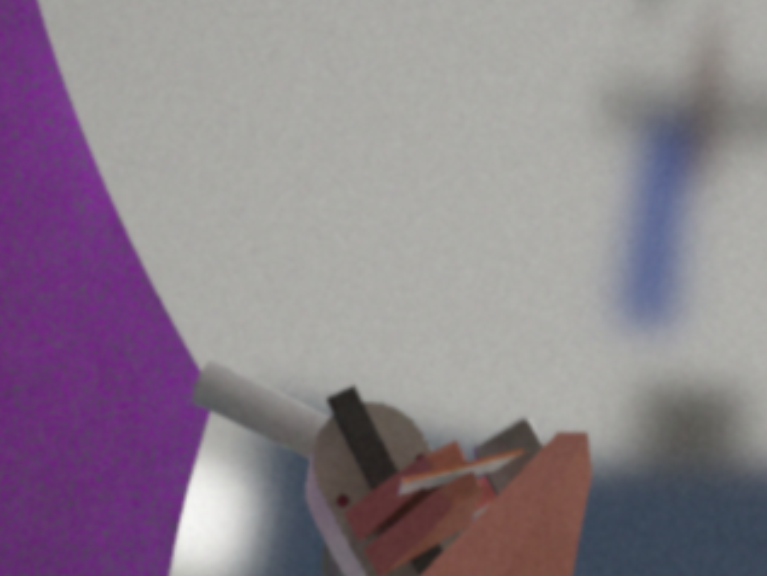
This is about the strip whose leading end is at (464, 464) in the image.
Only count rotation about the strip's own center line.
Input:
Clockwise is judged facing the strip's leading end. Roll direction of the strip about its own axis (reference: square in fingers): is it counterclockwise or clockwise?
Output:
Clockwise
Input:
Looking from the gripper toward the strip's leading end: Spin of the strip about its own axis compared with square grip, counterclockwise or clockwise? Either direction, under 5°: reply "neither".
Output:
Counterclockwise
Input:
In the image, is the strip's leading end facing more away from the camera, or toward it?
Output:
Toward
